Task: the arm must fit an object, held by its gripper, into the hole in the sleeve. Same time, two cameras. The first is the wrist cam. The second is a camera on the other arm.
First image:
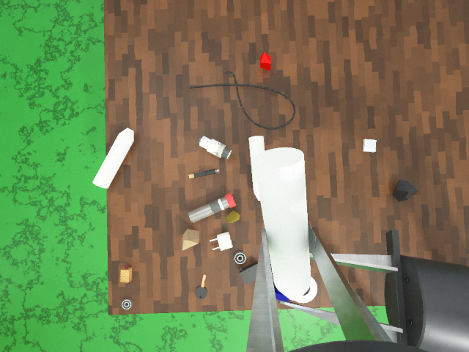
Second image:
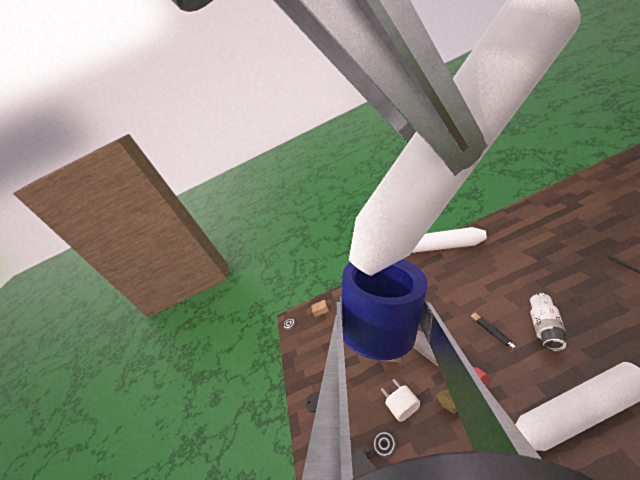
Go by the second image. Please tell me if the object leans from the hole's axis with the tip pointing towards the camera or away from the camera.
Towards

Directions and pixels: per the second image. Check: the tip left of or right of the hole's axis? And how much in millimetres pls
Left, 13 mm

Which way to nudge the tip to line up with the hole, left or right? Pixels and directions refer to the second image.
Right

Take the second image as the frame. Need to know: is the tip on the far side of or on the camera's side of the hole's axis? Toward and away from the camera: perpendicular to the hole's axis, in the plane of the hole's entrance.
Camera's side

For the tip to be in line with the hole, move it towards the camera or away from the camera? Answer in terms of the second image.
Away

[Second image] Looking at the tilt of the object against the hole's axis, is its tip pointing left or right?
Left

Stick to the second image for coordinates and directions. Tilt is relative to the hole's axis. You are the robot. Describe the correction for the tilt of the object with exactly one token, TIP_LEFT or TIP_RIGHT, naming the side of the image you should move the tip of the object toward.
TIP_RIGHT

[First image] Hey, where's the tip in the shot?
(293,293)

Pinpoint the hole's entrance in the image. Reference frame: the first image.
(282,274)

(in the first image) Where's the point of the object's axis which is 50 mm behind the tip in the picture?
(289,253)

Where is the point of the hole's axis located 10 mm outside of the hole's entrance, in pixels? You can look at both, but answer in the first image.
(284,274)

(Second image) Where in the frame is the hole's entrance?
(384,276)

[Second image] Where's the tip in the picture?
(360,267)

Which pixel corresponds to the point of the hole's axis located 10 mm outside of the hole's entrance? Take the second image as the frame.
(386,261)

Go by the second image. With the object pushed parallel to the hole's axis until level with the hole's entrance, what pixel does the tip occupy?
(358,286)

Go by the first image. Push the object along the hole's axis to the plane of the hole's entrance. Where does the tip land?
(291,293)

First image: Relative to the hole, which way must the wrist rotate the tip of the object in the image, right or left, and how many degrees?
Left, 9 degrees

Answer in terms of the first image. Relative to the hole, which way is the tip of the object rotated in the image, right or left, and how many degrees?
Right, 9 degrees
